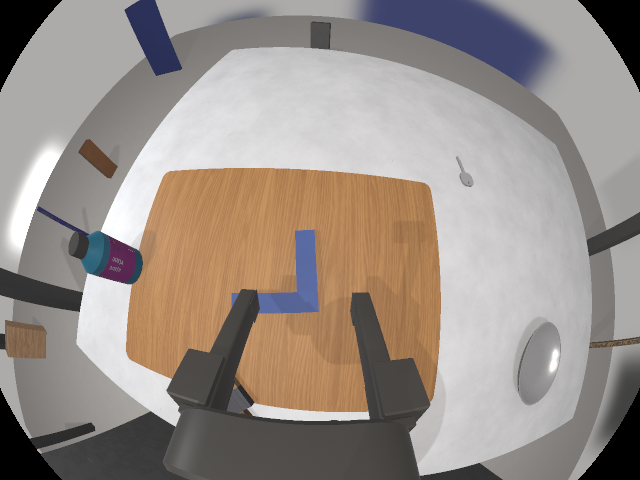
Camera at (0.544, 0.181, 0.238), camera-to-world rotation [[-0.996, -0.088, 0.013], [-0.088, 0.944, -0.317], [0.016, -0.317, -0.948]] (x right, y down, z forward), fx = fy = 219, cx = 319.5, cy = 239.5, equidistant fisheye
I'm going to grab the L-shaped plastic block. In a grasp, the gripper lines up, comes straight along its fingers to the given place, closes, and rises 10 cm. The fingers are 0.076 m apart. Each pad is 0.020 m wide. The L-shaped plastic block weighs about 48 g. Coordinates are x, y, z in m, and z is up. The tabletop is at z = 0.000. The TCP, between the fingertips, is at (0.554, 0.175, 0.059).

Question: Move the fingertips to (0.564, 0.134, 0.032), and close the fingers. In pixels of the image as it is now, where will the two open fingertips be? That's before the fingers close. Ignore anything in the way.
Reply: (262, 258) and (339, 259)

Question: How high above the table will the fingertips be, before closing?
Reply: 0.032 m

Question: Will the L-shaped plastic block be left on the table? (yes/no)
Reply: yes
